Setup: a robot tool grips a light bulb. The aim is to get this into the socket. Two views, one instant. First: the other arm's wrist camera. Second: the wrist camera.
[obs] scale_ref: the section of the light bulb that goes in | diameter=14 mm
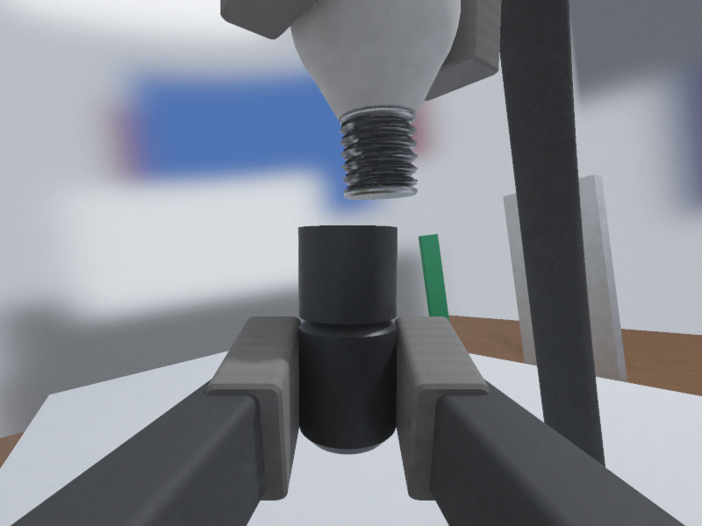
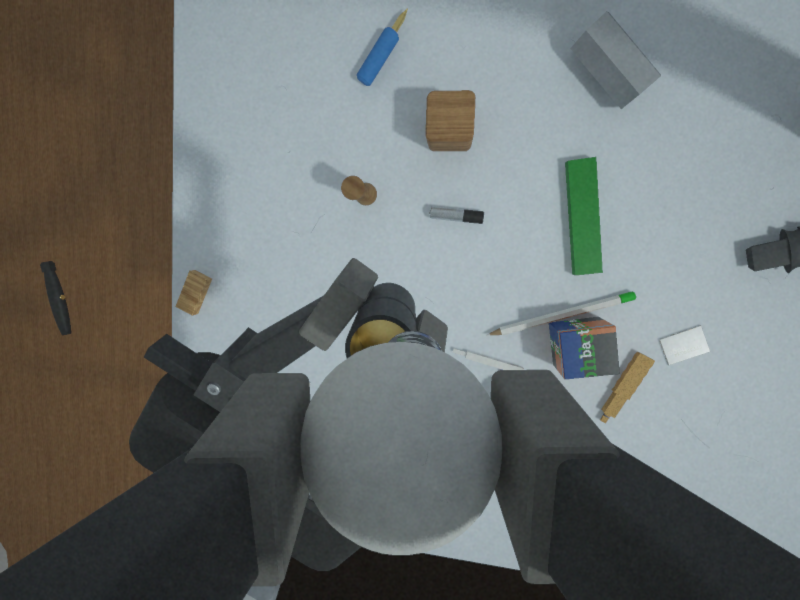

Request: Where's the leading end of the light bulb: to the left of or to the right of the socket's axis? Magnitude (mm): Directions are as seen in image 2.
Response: 8 mm right

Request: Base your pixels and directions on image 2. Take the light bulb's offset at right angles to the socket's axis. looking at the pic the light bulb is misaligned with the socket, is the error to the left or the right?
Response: to the right

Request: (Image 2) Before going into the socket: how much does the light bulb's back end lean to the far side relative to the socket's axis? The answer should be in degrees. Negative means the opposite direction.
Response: 0

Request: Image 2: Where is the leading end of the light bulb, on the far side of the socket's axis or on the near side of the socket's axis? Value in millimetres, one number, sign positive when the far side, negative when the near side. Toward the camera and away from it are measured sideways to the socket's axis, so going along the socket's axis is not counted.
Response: -1

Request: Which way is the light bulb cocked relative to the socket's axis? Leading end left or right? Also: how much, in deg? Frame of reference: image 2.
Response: 3° right

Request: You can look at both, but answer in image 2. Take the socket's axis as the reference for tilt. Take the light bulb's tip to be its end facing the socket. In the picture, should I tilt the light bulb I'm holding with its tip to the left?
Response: Yes

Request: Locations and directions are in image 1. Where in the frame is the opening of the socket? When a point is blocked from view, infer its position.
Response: (347, 227)

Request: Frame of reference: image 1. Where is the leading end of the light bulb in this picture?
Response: (380, 196)

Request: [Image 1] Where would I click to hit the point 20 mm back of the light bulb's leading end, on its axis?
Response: (376, 83)

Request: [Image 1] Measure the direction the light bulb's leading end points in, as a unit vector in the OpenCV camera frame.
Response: [0.05, 1.00, 0.09]

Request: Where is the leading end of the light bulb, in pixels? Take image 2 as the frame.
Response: (413, 359)

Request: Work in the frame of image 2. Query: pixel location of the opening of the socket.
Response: (380, 349)

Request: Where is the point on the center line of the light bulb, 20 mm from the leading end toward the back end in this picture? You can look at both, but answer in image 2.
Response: (406, 403)

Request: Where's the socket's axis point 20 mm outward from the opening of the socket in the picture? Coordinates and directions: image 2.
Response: (373, 388)

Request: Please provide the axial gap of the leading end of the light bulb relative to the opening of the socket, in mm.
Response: 6

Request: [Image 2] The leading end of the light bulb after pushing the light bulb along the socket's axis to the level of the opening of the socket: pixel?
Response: (412, 349)

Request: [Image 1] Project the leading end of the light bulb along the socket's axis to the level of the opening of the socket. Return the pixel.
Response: (380, 228)

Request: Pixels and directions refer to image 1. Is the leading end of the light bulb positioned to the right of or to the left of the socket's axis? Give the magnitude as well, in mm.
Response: 6 mm right

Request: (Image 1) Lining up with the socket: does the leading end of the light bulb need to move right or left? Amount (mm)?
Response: 6 mm left
